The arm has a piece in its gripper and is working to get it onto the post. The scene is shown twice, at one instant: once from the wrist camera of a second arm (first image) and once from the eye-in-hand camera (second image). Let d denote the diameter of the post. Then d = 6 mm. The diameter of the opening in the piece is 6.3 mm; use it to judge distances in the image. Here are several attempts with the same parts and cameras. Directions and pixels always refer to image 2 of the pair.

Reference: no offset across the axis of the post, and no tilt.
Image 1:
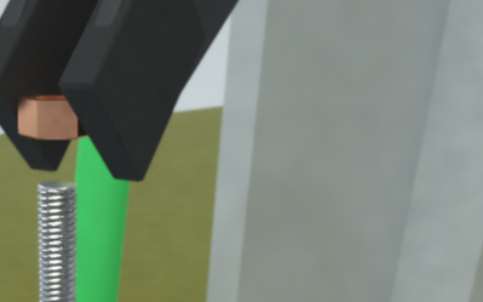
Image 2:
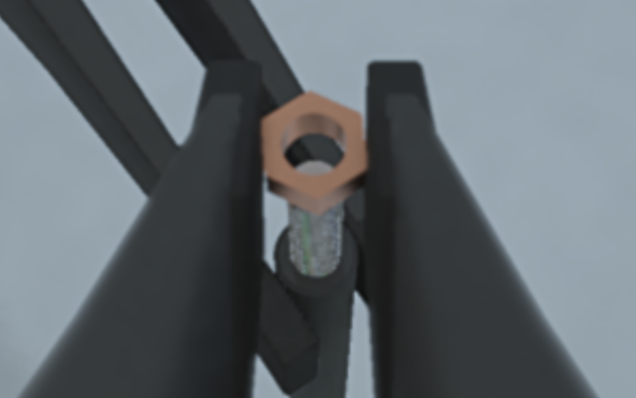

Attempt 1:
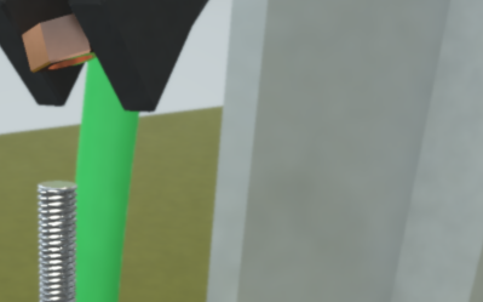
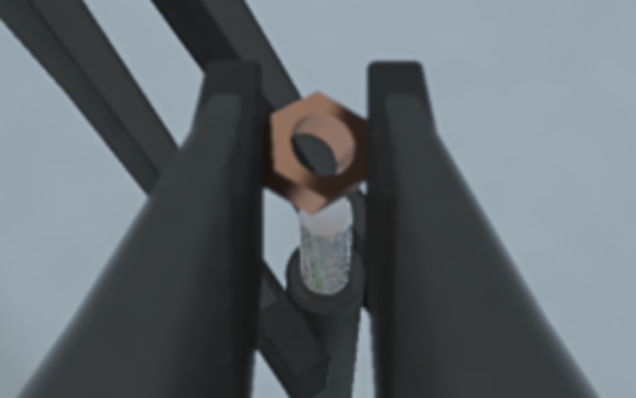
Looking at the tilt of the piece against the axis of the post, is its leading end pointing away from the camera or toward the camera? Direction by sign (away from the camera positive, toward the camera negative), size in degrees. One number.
-0.4

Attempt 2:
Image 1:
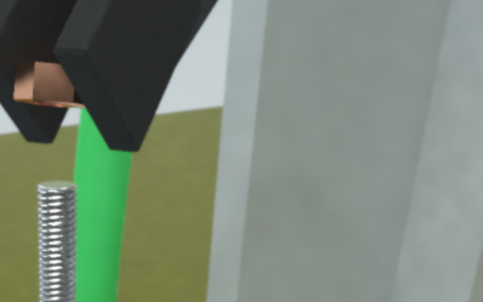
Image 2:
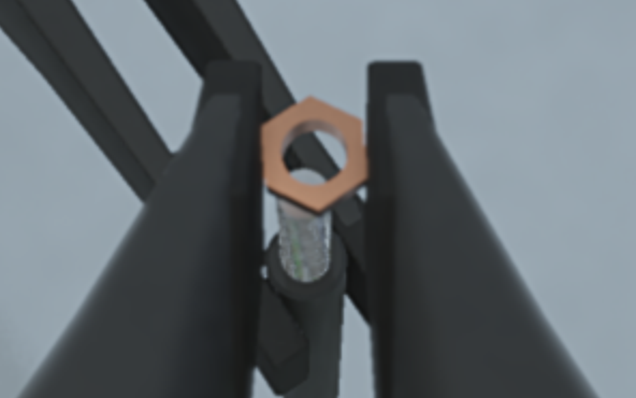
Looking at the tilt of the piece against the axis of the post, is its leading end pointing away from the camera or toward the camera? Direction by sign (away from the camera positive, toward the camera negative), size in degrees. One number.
9.2

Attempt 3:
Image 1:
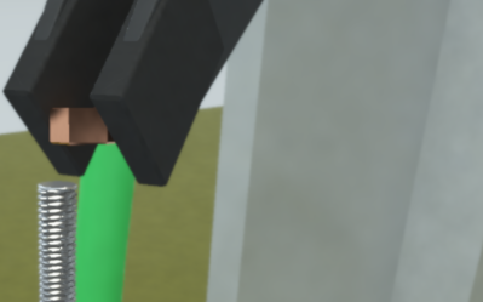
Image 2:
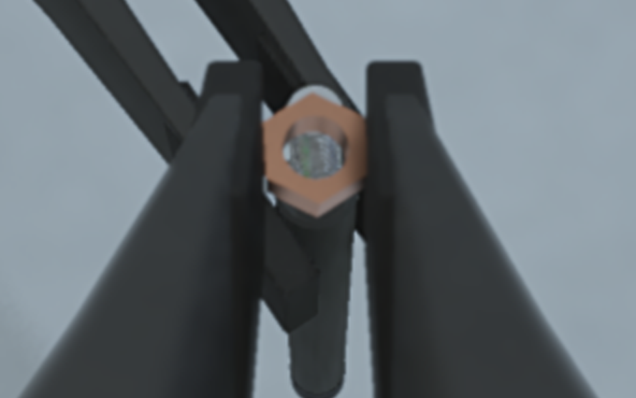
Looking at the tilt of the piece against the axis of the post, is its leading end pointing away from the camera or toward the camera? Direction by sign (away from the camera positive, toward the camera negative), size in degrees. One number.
3.9

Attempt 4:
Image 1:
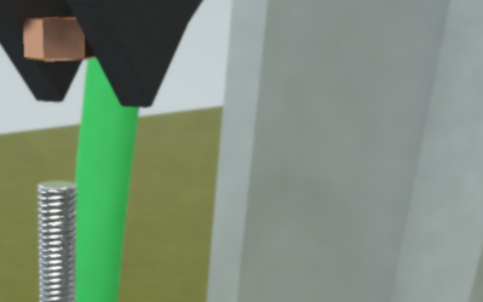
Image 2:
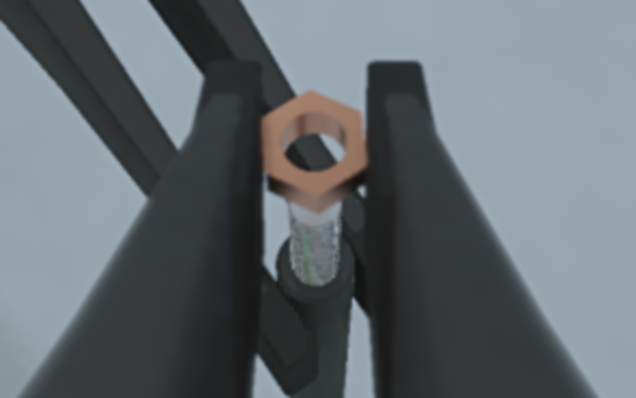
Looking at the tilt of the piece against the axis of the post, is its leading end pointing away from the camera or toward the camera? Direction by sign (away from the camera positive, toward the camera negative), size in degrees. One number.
-2.5
